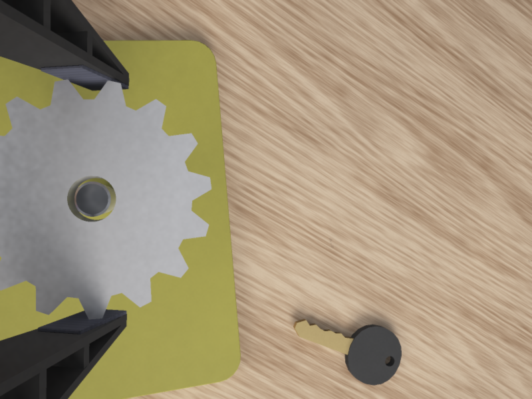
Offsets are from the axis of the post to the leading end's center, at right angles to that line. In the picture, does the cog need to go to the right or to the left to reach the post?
It needs to go to the left.
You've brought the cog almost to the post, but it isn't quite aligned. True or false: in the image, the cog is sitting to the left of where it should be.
False
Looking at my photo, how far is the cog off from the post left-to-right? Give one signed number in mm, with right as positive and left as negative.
+1 mm
